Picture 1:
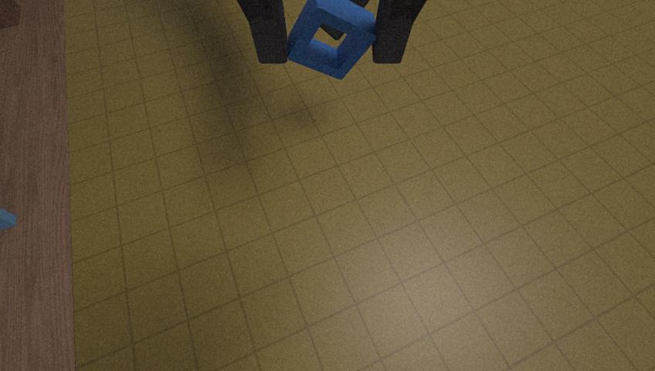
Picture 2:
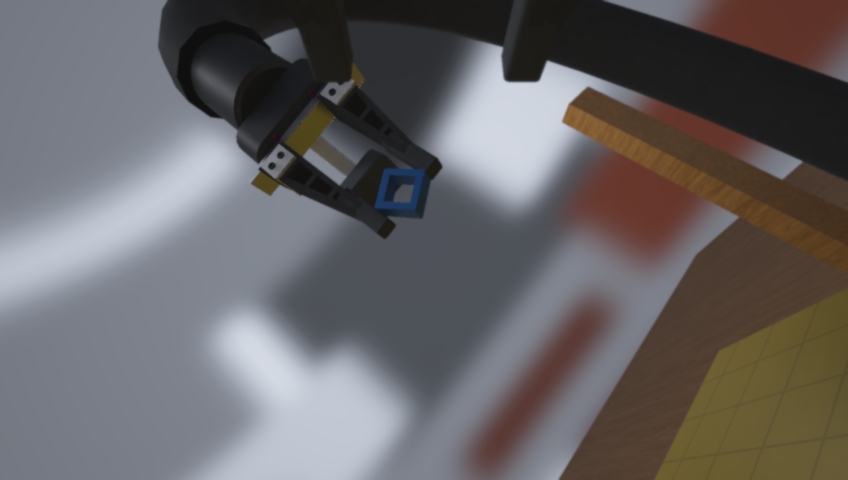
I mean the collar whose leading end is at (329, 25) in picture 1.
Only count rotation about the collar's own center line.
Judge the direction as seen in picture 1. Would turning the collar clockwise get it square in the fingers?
no
